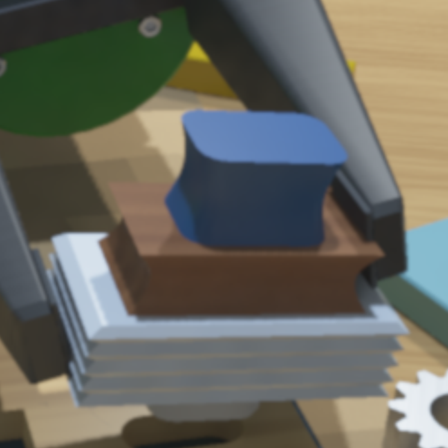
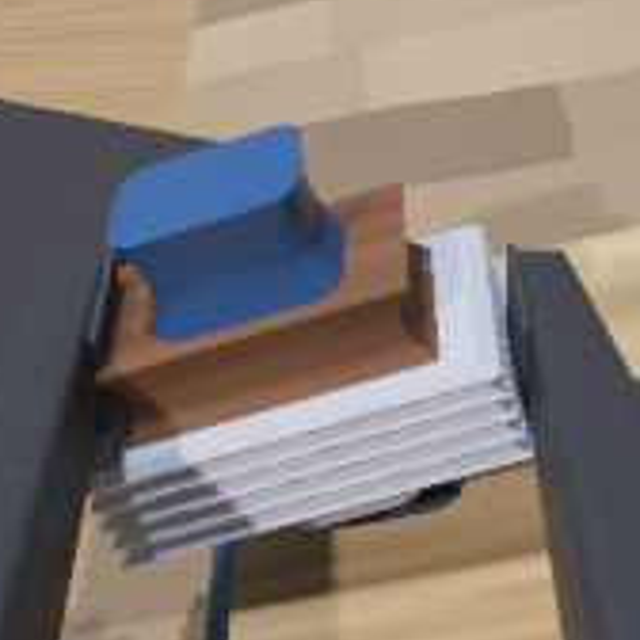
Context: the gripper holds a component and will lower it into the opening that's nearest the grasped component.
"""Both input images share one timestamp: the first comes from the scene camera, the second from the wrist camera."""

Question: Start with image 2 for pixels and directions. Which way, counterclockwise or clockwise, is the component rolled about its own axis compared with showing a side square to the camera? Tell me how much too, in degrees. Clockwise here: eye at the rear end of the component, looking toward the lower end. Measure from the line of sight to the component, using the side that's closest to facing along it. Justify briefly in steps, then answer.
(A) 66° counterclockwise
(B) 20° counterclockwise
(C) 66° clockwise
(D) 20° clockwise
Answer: Across its lower end, its midline runs from (288, 509) to (425, 471)
Square to the camera, that would run from (291, 528) to (420, 453)
So it's rolled about 20° clockwise
=> D

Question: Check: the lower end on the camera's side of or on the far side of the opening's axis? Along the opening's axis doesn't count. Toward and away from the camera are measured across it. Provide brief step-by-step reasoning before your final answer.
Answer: Image 2: lower end at (356, 490), opening at (387, 489)
Image 1: lower end at (200, 403), opening at (182, 429)
Let g be the gap along the axis, d the offset away from image 2's camera, and s the offset to the right in image 2
s ≈ -3.6 mm
In image 2 it looks 1.1 mm out along the axis: 0.68 g + 0.73 d + 0.01 s = 1.1
In image 1 it looks 4.2 mm out along the axis: 0.78 g - 0.52 d - 0.34 s = 4.2
Solving: g = 3.0 mm, d = -1.2 mm
=> camera's side

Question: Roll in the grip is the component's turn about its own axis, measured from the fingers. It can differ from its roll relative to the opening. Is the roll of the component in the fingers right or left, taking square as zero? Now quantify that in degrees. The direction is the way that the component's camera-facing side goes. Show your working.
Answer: Across its lower end, its midline runs from (288, 509) to (425, 471)
Square in the fingers, that would run from (288, 510) to (425, 471)
So it's rolled about 0°
=> 0°

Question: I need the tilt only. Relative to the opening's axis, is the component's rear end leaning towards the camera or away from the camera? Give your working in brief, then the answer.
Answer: If it were straight, the component would be seen about 43° from end-on
It's seen about 47° from end-on
Its rear end leans 47 - 43 = 4° away from the camera, so its lower end points towards the camera
=> away
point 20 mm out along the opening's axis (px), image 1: (192, 322)
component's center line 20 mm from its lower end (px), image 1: (225, 297)
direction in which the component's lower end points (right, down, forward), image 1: [-0.18, 0.87, 0.45]
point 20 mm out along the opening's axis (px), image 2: (347, 370)
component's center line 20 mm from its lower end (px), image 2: (296, 369)
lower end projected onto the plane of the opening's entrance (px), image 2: (362, 507)
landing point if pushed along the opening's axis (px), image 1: (198, 418)

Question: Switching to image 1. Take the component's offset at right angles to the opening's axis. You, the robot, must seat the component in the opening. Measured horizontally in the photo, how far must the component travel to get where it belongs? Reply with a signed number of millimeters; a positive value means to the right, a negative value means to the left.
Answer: -2.3 mm

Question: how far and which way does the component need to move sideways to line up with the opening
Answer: 2.3 mm left
